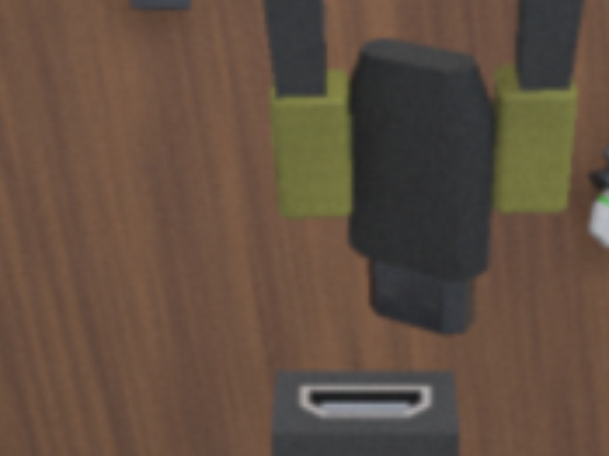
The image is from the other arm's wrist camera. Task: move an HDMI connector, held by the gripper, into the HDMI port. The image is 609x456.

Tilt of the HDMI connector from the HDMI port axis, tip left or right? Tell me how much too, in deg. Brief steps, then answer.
Tip at (417, 318)
30 mm back along its center line: (418, 89)
If it were straight, that would be at (425, 84)
The difference has a component of 7.0 px left
At about 8.91 px/mm, that's 7.0 / 8.91 = 0.8 mm
Its tail end leans asin(0.8 / 30) = 2° that way, so its tip points right
Answer: Right, 2°
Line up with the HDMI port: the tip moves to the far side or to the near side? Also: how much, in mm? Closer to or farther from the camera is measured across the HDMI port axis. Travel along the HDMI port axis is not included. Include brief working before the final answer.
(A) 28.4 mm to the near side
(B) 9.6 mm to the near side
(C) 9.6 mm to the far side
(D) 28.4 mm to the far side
Tip at (417, 318), HDMI port at (365, 401)
Gap along the axis ≈ 6.4 mm
Pushed straight in, it lands at (416, 360)
Its miss has a component of 41.0 px to the far side
Scale that way ≈ 4.28 px/mm
Offset = 41.0 / 4.28 = 9.6 mm
Answer: B
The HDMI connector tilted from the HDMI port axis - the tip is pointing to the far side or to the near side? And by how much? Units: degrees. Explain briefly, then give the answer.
Tip at (417, 318)
30 mm back along its center line: (418, 89)
If it were straight, that would be at (425, 84)
The difference has a component of 4.8 px to the near side
At about 3.35 px/mm, that's 4.8 / 3.35 = 1.4 mm
Its tail end leans asin(1.4 / 30) = 3° that way, so its tip points to the far side
Answer: Far side, 3°
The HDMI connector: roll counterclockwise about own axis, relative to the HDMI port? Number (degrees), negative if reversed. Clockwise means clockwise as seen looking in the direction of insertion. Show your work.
Across its tip, its midline runs from (370, 304) to (466, 332)
Matched to the HDMI port, that would run from (363, 319) to (471, 317)
So it's rolled about 30° clockwise
Answer: -30
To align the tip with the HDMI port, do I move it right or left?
Left
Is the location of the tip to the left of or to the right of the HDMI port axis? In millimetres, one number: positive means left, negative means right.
-6.5
